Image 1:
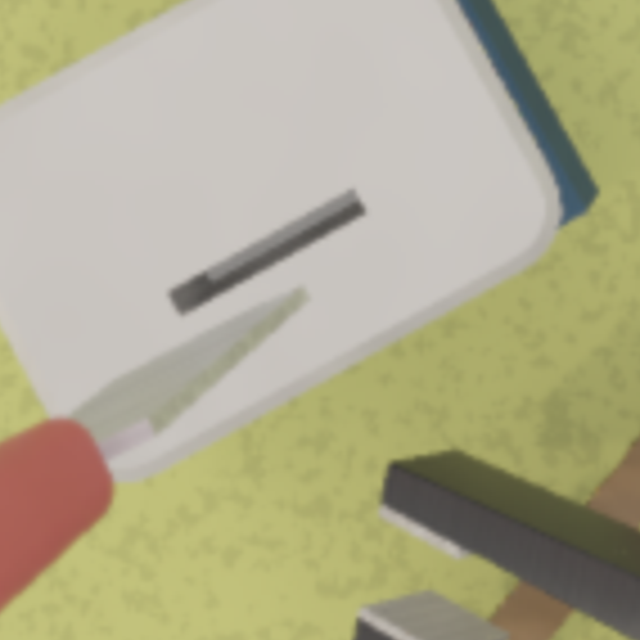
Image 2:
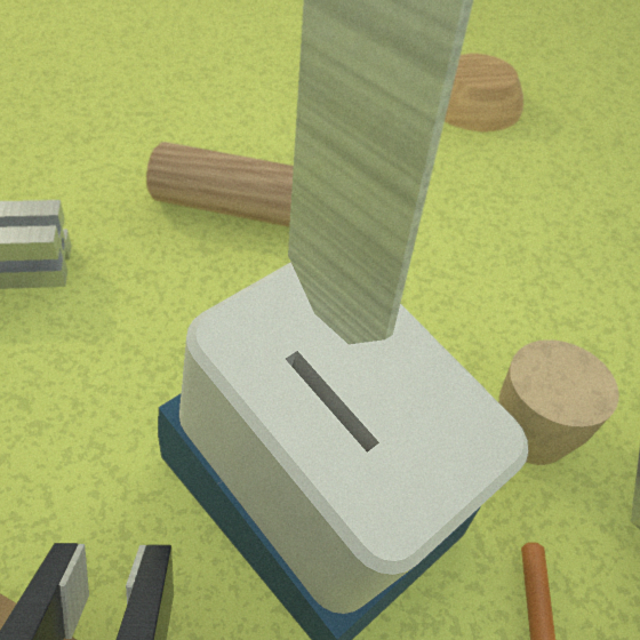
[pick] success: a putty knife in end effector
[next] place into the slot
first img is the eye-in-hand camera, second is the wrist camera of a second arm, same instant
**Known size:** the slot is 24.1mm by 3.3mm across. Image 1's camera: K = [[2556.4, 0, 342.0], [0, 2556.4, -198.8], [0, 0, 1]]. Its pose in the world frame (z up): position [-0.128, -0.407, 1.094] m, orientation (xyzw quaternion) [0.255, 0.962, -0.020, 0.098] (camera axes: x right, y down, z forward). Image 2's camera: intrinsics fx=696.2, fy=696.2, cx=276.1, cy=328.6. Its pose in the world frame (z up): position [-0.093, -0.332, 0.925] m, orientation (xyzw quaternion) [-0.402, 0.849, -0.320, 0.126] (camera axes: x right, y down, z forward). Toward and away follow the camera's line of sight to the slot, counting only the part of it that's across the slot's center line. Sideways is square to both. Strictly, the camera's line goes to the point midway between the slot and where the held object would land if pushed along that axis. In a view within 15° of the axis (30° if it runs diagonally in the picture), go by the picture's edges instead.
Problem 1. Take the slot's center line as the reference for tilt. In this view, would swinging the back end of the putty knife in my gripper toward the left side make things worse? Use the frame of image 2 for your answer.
Yes

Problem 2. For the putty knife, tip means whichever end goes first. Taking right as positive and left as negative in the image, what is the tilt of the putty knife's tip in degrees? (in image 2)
10°

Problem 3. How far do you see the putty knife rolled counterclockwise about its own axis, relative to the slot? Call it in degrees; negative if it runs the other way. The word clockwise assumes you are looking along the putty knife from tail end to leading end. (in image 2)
-2

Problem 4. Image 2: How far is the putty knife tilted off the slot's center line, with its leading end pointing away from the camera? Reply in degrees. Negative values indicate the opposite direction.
-5

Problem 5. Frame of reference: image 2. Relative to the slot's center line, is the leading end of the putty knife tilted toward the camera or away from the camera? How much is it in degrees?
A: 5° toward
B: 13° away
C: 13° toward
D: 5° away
A

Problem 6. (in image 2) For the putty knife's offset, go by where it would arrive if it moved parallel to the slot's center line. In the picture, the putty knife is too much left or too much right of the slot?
Too much left

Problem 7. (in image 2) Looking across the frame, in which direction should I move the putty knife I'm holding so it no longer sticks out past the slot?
To the right.

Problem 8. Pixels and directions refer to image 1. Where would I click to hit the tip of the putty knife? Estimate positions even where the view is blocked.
(231, 322)

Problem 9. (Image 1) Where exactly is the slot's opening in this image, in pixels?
(266, 252)

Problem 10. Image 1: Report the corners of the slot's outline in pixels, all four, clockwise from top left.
(166, 291), (353, 187), (367, 213), (180, 318)

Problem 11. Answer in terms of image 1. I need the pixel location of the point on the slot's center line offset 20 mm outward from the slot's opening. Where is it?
(252, 271)

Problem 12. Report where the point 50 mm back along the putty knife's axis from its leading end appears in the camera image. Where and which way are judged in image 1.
(74, 452)

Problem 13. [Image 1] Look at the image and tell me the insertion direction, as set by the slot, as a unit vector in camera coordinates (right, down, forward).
[0.05, 0.08, 1.00]

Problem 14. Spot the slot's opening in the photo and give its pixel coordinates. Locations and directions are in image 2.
(331, 399)

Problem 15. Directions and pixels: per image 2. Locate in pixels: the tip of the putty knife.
(332, 327)

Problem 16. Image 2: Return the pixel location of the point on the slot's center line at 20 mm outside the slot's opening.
(357, 346)

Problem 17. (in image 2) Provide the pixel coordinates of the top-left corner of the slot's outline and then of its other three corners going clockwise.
(284, 358), (297, 350), (379, 442), (367, 452)

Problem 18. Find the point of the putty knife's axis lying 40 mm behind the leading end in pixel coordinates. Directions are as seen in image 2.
(364, 106)

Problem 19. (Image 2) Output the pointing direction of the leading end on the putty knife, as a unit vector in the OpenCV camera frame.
[-0.03, 0.66, 0.75]

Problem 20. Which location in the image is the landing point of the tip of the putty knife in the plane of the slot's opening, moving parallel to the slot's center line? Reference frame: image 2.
(305, 393)

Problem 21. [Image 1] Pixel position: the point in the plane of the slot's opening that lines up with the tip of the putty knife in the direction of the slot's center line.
(250, 295)

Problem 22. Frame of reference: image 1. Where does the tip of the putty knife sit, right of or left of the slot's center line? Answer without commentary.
left

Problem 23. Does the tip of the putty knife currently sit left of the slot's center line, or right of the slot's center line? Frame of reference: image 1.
left

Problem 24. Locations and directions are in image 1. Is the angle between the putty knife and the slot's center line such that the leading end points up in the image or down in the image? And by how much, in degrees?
up, 5°
